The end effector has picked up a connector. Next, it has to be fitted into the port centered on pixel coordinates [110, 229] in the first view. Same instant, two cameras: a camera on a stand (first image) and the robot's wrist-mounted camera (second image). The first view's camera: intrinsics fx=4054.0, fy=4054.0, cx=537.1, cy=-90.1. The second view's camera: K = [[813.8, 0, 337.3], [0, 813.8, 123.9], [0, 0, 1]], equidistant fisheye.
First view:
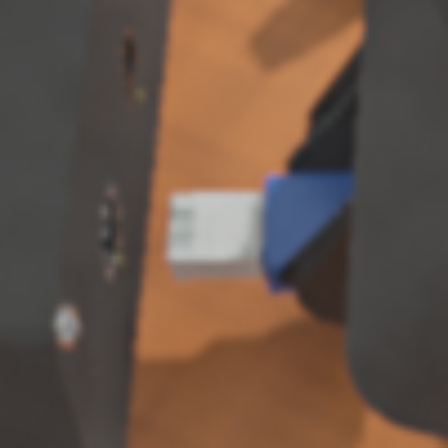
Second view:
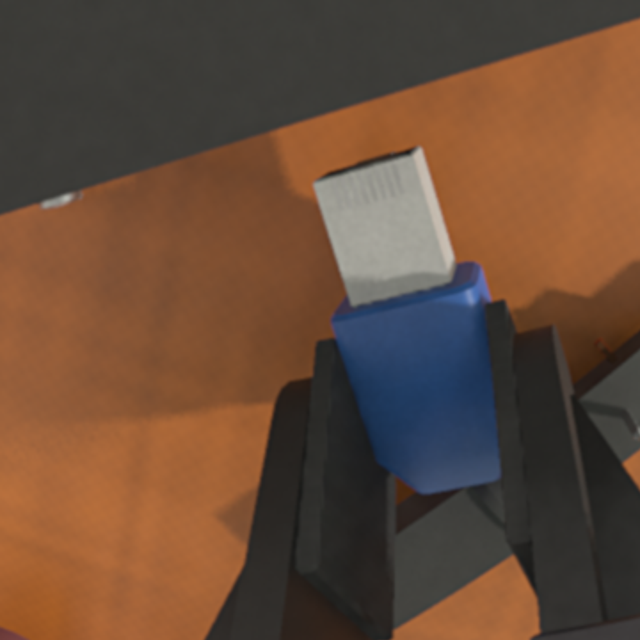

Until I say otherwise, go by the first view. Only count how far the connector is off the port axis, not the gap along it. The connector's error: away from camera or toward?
Away from the camera.
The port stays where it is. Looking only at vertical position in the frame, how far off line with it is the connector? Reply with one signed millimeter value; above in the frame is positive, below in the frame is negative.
-1 mm
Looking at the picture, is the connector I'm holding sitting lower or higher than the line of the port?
lower
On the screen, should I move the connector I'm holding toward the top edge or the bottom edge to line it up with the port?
top
